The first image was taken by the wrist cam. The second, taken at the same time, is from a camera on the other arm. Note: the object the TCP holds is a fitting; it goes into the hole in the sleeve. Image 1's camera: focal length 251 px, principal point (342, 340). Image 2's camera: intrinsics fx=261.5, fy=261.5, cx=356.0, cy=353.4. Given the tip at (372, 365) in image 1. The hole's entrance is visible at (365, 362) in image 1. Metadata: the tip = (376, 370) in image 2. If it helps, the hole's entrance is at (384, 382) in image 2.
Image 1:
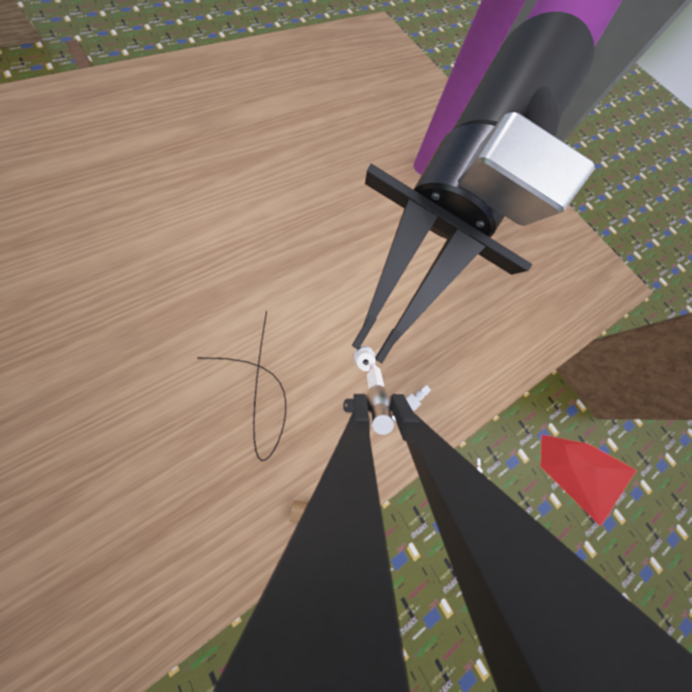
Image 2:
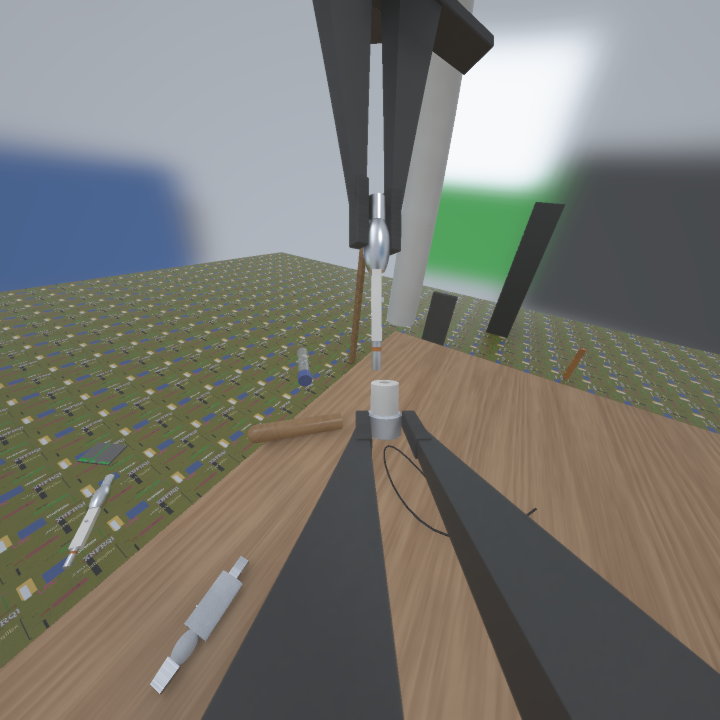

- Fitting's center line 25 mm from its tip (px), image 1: (374, 378)
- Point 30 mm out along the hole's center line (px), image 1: (368, 374)
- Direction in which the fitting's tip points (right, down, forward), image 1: [0.06, -0.20, 0.98]
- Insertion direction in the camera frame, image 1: [0.03, -0.14, 0.99]
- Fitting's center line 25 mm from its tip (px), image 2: (376, 313)
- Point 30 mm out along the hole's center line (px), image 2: (385, 314)
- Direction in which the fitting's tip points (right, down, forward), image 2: [0.00, 1.00, 0.02]
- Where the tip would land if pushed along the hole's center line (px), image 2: (376, 382)
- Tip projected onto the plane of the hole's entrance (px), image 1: (371, 363)

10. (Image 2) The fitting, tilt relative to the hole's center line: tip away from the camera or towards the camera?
Towards

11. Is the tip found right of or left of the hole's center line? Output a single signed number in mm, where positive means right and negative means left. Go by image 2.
-3.8

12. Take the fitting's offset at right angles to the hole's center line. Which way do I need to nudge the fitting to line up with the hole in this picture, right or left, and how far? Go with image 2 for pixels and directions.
Right, 3.8 mm

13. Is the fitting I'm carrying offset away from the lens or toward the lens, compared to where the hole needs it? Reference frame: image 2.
It's offset toward the lens.
